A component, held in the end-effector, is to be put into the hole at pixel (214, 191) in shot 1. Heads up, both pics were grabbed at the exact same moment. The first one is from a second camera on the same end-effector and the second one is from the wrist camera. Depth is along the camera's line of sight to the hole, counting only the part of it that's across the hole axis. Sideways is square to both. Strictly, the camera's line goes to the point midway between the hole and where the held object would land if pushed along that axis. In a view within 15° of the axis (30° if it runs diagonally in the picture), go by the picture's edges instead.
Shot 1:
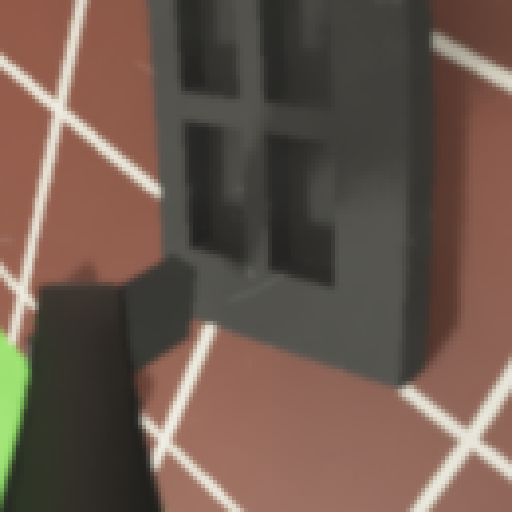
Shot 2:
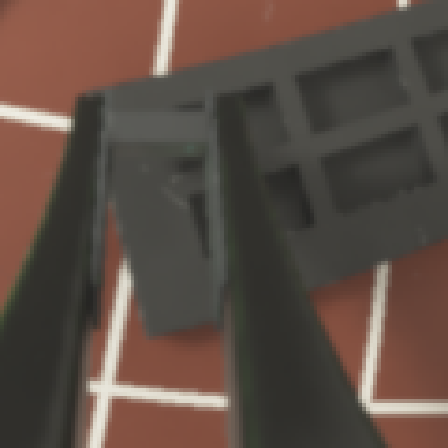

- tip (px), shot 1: x=183, y=295
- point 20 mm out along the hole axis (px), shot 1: x=125, y=225
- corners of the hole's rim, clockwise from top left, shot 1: x=182, y=119, x=241, y=129, x=246, y=264, x=189, y=247
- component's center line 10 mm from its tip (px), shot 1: x=139, y=323
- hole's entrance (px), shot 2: x=228, y=126
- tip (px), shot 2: x=157, y=143
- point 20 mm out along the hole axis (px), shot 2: x=251, y=111
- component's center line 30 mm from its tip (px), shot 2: x=159, y=127
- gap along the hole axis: 8.6 mm
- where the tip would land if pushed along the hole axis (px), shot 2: x=151, y=147
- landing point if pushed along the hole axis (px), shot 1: x=218, y=278
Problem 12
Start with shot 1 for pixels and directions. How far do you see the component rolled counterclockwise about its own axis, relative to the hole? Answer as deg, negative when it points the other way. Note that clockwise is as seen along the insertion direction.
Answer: -14.9
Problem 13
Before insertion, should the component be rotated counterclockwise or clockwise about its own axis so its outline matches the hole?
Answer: counterclockwise
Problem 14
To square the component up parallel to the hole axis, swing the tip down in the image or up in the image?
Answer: down
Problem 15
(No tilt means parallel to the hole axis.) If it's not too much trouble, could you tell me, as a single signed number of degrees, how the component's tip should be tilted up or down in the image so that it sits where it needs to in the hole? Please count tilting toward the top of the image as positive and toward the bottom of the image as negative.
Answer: -6.4°
